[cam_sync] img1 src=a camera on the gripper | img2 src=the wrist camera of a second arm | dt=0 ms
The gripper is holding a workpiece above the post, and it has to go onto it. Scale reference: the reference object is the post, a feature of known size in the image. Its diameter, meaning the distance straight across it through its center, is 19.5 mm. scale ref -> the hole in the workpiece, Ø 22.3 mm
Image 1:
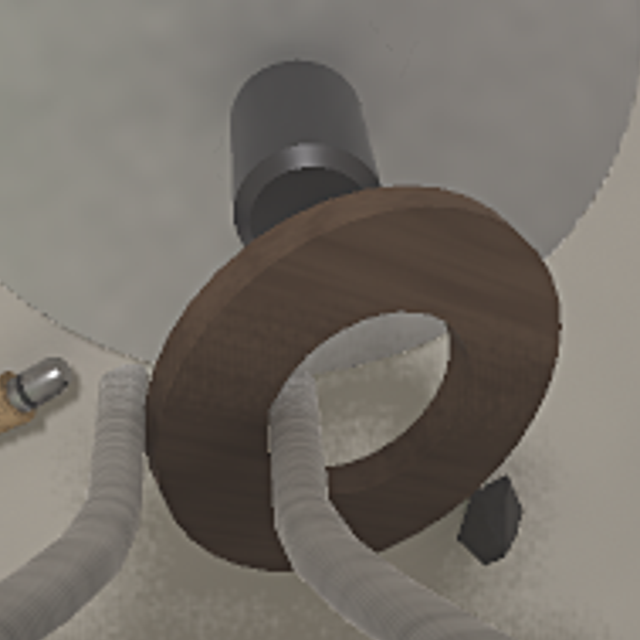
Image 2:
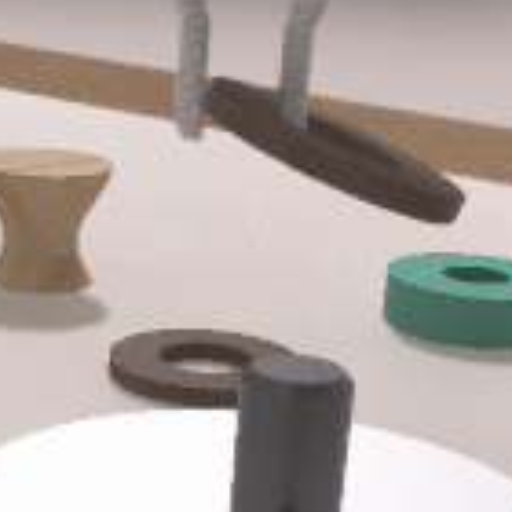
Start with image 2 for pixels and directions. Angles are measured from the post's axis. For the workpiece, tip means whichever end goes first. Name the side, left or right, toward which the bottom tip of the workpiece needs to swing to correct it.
right

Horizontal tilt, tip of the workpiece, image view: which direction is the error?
Left

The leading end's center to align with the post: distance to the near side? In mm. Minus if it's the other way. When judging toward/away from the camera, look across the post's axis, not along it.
2

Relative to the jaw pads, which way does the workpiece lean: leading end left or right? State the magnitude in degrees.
Unclear from this view: probably between 32.0° left and 1.0° left. A closer look or another angle would help.

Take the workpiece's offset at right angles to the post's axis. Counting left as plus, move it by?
2 mm

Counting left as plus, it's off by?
-2 mm
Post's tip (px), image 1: (310, 220)
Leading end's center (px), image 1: (353, 381)
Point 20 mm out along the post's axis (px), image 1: (324, 314)
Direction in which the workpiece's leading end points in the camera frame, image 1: [-0.35, -0.59, 0.73]
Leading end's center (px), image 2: (328, 162)
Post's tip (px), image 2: (298, 368)
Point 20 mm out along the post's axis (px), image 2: (310, 250)
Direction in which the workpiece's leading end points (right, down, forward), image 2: [-0.39, 0.84, 0.37]
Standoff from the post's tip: 34 mm
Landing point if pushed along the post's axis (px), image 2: (308, 365)
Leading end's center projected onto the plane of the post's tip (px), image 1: (325, 207)
